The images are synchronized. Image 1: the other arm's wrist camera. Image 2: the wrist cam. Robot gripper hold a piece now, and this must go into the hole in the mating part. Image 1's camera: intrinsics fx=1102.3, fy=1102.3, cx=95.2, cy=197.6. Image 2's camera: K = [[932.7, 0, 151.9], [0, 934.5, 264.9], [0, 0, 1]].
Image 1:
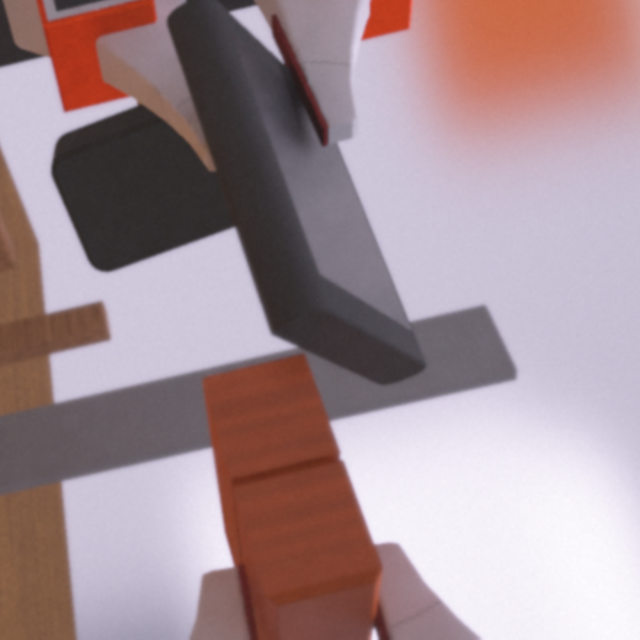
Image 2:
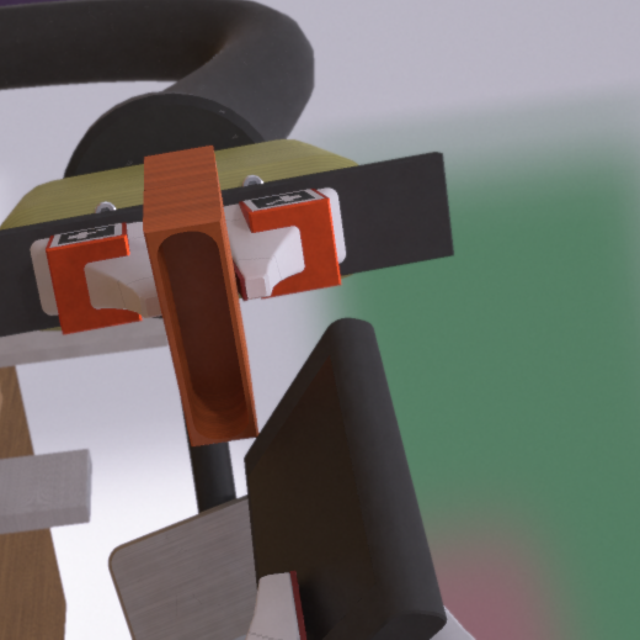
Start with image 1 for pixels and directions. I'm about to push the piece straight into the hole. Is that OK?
Not yet. Swing the piece's rear end 11 deg away from the camera, pivoting on its leading end. Twist it 28 deg counterclockwise, as seen from its rear end. Move the piece 16 mm left and 8 mm away from the camera. Then push it straight in.
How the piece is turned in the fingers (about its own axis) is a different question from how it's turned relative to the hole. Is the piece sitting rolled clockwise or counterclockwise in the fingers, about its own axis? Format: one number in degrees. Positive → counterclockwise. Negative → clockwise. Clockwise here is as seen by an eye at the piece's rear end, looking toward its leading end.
-28
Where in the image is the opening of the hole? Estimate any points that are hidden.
(258, 451)
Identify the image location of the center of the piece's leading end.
(356, 352)
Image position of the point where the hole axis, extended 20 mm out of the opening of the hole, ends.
(219, 325)
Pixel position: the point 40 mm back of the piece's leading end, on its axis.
(260, 96)
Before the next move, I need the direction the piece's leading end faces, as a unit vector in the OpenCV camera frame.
[0.23, 0.85, -0.47]
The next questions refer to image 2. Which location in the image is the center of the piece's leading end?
(303, 398)
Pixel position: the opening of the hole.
(205, 342)
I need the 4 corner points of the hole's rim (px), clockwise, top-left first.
(152, 237), (215, 227), (251, 434), (197, 441)
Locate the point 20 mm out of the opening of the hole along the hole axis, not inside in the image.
(211, 426)
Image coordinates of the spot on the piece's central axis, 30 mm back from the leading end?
(332, 568)
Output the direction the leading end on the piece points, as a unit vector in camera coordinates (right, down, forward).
[-0.02, -0.69, 0.72]
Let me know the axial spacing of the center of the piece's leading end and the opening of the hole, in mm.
5 mm
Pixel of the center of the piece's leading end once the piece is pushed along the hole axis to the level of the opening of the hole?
(300, 380)
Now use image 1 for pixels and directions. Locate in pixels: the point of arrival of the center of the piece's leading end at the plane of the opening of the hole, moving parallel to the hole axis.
(369, 384)
